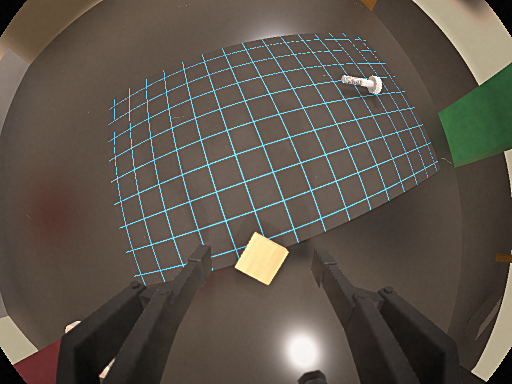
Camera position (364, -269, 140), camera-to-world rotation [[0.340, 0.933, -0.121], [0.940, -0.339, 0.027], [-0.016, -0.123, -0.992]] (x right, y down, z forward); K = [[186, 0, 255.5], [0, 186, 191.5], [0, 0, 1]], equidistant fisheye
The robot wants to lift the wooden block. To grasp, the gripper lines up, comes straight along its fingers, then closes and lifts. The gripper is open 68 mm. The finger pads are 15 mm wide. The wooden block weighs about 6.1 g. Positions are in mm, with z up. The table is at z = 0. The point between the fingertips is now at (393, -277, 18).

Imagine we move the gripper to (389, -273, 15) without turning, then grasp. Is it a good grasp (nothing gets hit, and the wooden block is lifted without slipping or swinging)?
No
